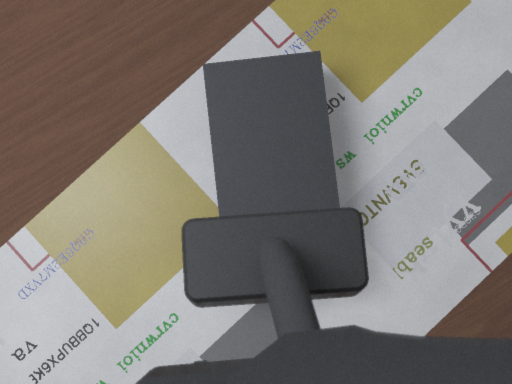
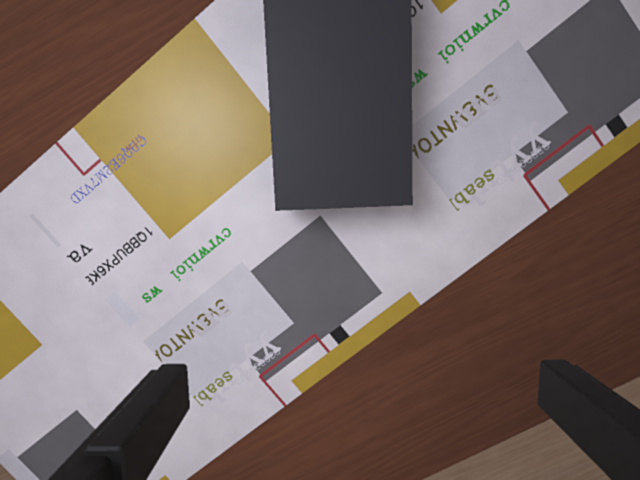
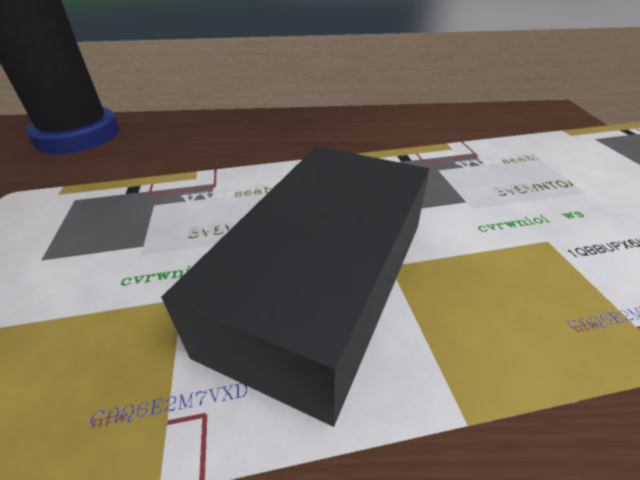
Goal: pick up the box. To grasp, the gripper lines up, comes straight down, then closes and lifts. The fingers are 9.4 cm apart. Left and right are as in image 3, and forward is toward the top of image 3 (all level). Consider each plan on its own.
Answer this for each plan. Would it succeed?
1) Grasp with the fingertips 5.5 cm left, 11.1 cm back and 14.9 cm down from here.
Yes.
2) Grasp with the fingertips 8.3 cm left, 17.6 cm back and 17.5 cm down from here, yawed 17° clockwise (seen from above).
No.
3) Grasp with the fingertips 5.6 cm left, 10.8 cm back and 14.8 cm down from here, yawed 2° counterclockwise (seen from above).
Yes.
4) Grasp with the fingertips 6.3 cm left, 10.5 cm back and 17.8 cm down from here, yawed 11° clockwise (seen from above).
No.
